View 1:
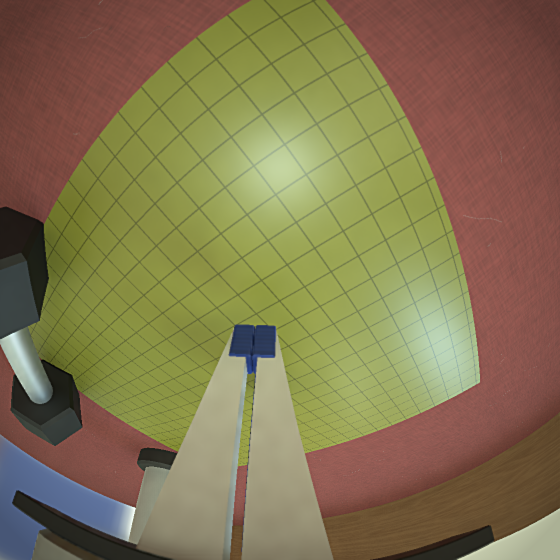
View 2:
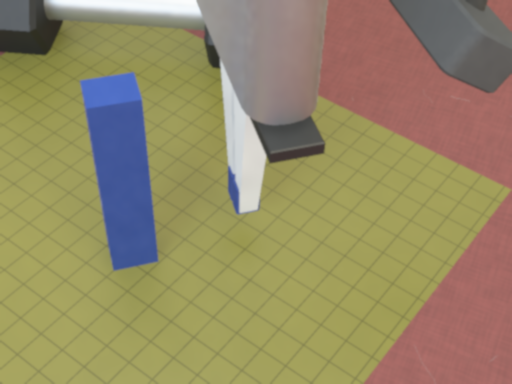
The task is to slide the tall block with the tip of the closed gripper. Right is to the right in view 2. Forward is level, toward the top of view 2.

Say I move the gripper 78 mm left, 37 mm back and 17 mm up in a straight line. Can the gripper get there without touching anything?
No
